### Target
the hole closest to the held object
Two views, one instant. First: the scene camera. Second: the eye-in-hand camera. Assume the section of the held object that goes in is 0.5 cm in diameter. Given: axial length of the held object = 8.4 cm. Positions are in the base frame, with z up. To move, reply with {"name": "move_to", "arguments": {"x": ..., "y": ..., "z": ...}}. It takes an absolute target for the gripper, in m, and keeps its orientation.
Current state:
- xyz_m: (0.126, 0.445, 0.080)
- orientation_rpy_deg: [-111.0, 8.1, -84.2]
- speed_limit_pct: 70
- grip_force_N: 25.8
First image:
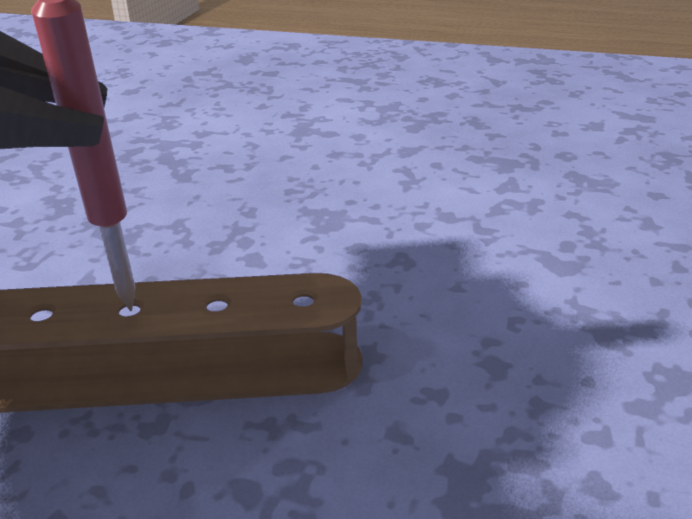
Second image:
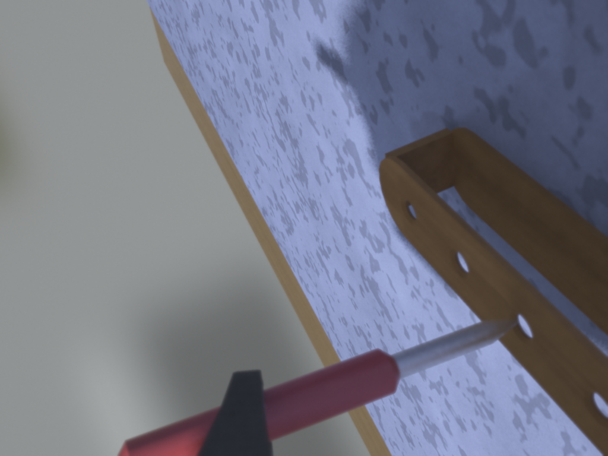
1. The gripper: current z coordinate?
0.080

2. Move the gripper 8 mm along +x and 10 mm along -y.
{"name": "move_to", "arguments": {"x": 0.134, "y": 0.435, "z": 0.080}}

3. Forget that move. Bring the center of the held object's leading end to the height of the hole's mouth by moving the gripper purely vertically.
{"name": "move_to", "arguments": {"x": 0.126, "y": 0.445, "z": 0.080}}
